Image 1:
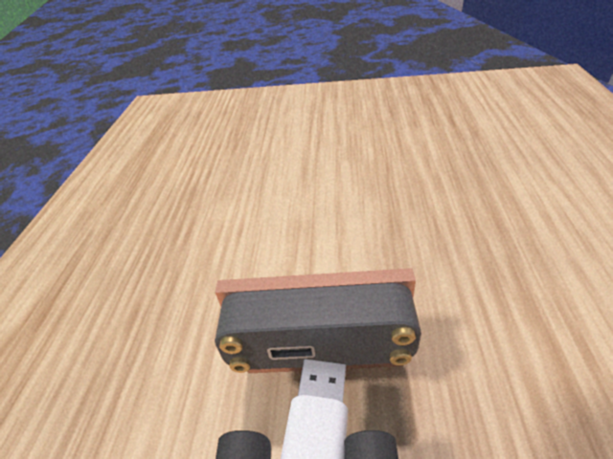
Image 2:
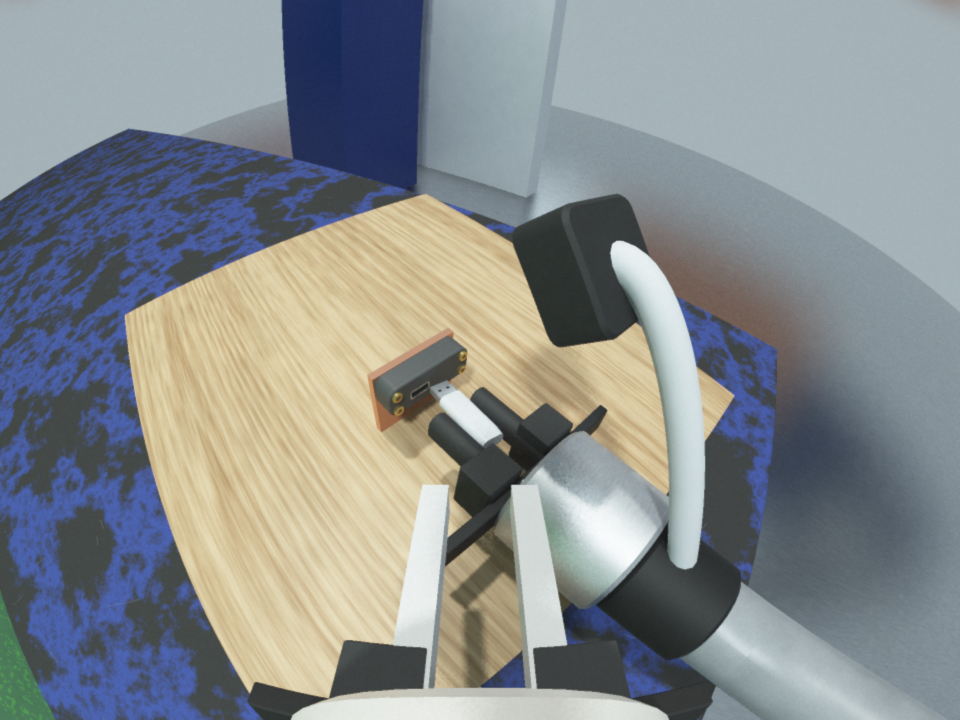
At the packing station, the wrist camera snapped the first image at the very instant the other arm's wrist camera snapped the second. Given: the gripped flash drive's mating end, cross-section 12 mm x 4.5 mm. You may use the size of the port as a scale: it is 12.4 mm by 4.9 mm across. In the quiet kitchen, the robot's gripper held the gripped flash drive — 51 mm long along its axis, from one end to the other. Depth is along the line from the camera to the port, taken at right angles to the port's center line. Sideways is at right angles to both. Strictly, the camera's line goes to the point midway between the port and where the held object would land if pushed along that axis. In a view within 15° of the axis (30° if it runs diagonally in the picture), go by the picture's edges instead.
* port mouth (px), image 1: [291, 352]
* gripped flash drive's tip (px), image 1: [324, 366]
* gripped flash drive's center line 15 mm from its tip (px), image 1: [318, 415]
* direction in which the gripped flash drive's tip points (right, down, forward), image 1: [0.15, -0.59, 0.80]
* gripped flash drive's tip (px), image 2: [438, 386]
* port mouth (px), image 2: [420, 390]
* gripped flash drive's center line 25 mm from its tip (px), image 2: [463, 411]
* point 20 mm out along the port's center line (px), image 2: [442, 411]
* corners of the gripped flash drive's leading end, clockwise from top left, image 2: [429, 387], [447, 379], [446, 385], [429, 392]
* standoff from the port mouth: 5 mm
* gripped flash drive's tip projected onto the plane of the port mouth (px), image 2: [433, 381]
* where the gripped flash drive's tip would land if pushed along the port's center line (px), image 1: [324, 350]
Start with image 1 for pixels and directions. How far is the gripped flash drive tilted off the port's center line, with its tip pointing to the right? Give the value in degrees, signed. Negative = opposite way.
9
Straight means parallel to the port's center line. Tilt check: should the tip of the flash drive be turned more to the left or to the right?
left
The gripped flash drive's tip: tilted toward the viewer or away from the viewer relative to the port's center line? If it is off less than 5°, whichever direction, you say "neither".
away
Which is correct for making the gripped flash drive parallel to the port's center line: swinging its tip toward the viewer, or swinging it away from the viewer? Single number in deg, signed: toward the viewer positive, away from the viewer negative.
7
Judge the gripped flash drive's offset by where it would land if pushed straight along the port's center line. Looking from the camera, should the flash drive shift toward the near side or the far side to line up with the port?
Far side
